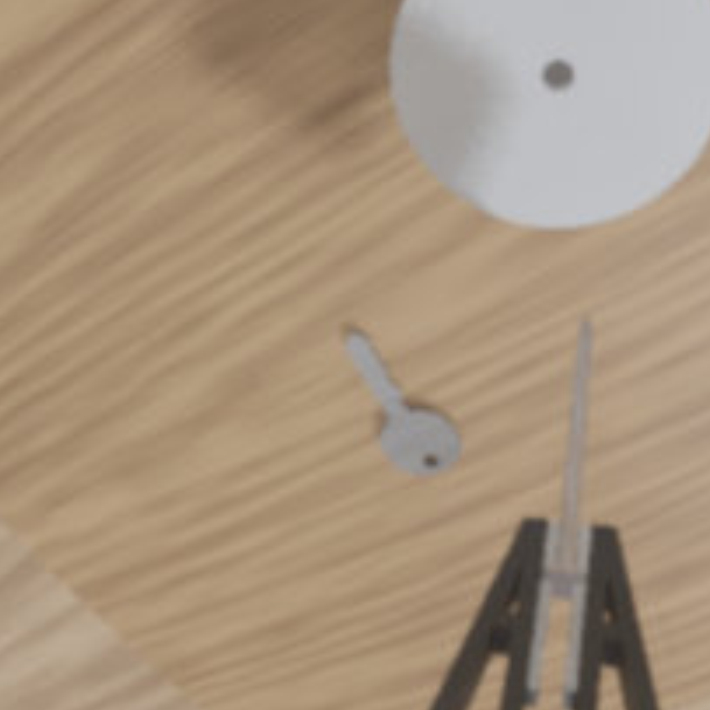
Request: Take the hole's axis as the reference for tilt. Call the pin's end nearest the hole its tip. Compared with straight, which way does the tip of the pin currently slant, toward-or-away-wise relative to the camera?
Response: Toward the camera

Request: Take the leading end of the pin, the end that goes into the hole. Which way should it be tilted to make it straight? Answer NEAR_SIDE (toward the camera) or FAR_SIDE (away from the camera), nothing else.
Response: FAR_SIDE

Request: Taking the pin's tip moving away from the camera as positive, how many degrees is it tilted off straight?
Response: -5°

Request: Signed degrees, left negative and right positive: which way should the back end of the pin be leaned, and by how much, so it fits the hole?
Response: +6°

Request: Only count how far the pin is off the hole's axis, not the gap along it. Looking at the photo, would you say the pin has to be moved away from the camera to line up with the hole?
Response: No

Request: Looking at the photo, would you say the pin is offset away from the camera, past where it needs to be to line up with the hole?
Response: Yes
